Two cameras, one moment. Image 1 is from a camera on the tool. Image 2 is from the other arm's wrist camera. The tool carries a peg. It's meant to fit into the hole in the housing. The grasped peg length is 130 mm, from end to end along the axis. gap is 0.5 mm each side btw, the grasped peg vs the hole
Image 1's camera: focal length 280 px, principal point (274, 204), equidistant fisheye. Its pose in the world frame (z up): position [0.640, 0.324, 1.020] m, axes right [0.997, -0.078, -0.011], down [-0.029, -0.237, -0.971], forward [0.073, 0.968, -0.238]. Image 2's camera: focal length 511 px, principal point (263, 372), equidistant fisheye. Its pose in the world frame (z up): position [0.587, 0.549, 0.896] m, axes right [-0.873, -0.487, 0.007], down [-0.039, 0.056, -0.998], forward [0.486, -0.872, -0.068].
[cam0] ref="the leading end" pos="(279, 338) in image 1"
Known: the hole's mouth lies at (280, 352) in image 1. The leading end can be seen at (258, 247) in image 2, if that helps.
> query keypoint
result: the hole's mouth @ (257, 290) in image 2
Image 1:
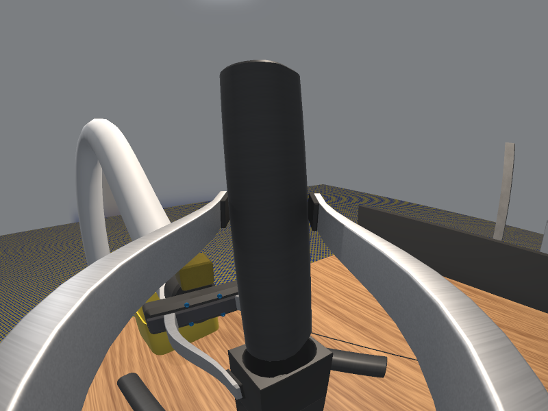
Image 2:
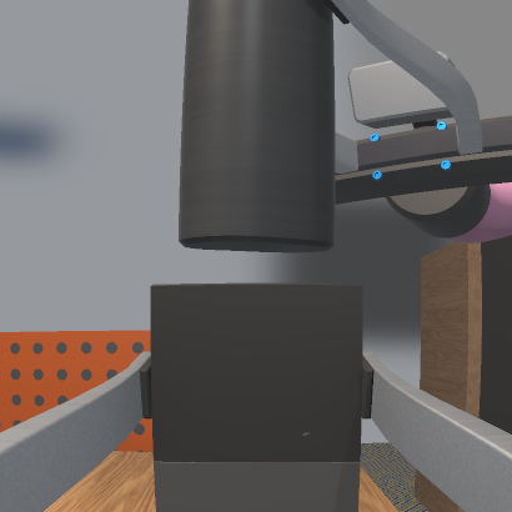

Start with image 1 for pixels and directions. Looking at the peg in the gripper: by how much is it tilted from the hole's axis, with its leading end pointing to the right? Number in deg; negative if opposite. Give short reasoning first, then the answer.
Leading end at (279, 338)
50 mm back along its center line: (273, 250)
If it were straight, that would be at (280, 253)
The difference has a component of 6.8 px to the left
At about 2.21 px/mm, that's 6.8 / 2.21 = 3.1 mm
Its tail end leans asin(3.1 / 50) = 4° that way, so its leading end points to the right
=> 4

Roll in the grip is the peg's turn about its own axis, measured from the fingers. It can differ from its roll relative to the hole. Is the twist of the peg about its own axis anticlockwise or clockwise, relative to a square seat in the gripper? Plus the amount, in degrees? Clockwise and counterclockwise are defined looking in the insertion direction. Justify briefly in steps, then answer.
Across its leading end, its midline runs from (258, 332) to (302, 344)
Square in the fingers, that would run from (254, 339) to (304, 336)
So it's rolled about 30° clockwise
=> 30° clockwise

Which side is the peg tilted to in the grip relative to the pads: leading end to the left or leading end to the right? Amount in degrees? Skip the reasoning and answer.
5° right

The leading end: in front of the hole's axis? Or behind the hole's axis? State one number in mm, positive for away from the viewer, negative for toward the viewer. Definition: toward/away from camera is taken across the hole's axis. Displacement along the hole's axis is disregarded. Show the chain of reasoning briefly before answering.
Image 1: leading end at (279, 338), hole at (280, 352)
Image 2: leading end at (258, 247), hole at (257, 290)
Let g be the gap along the axis, d the offset away from image 1's camera, and s the offset to the right in image 1
s ≈ -0.3 mm
In image 1 it looks 7.8 mm out along the axis: 0.72 g + 0.69 d = 7.8
In image 2 it looks 10.8 mm out along the axis: 1.0 g + 0.07 d - 0.05 s = 10.8
Solving: g = 10.8 mm, d = 0.1 mm
=> 0.1

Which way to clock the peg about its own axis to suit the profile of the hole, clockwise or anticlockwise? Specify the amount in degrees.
27° clockwise

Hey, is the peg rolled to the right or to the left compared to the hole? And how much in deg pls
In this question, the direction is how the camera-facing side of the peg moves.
27° right

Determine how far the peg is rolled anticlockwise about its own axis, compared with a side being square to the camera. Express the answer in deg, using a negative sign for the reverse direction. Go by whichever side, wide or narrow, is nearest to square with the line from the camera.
-31

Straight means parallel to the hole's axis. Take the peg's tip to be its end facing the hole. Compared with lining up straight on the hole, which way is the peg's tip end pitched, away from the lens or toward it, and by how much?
Toward the lens, 4°

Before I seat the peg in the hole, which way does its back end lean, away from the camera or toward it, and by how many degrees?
Away from the camera, by 4 degrees.
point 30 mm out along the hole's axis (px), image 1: (280, 309)
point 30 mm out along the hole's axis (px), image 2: (257, 176)
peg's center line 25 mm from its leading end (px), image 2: (259, 152)
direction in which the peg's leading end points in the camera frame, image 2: [-0.01, 0.99, 0.16]
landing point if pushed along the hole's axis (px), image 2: (258, 290)
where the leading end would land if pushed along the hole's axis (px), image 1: (279, 352)
